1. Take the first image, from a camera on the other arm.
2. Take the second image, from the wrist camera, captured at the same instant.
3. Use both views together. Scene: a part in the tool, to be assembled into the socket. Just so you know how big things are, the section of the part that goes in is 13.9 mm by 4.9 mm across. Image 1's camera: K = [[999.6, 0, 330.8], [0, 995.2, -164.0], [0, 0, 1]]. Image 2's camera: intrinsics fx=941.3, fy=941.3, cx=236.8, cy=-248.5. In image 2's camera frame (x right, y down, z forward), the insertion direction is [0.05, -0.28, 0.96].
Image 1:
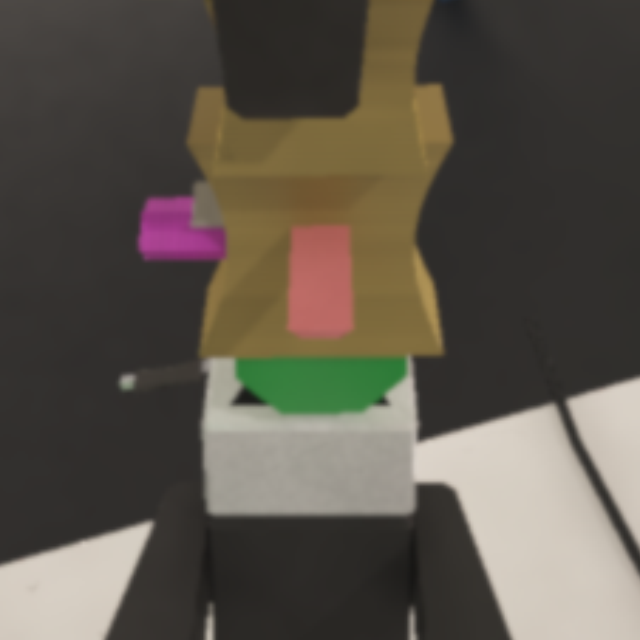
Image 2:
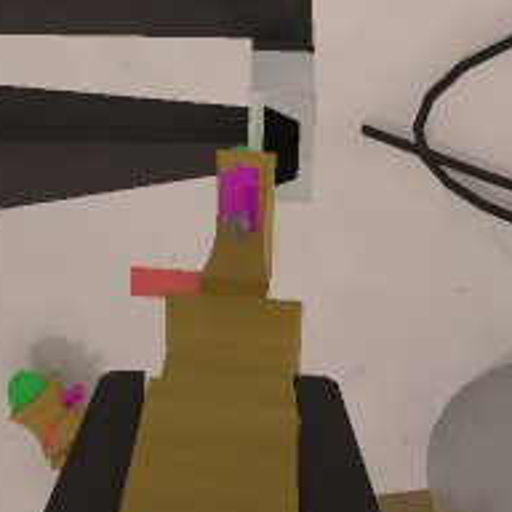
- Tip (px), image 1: (321, 402)
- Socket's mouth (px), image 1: (310, 382)
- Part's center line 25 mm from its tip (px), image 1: (320, 154)
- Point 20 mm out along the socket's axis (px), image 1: (309, 194)
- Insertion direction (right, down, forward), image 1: [0.00, 0.96, 0.29]
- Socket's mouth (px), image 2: (280, 149)
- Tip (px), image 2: (249, 166)
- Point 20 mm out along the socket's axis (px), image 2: (280, 264)
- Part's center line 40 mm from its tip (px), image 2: (223, 452)
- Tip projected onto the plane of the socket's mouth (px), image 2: (250, 154)
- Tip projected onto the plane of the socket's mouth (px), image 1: (321, 423)
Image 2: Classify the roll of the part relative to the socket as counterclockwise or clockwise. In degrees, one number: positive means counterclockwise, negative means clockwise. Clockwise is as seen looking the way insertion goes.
1
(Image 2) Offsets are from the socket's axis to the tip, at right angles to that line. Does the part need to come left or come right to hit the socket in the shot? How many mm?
Right, 4 mm
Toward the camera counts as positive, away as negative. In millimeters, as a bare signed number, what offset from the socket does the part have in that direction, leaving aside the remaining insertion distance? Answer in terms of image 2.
-1
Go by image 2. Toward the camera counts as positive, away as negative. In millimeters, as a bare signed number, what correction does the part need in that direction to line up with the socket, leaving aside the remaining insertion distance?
1
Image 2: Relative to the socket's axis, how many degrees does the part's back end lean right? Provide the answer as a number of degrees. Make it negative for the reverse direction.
-2
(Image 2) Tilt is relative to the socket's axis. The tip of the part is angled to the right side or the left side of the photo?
It is angled to the right side.
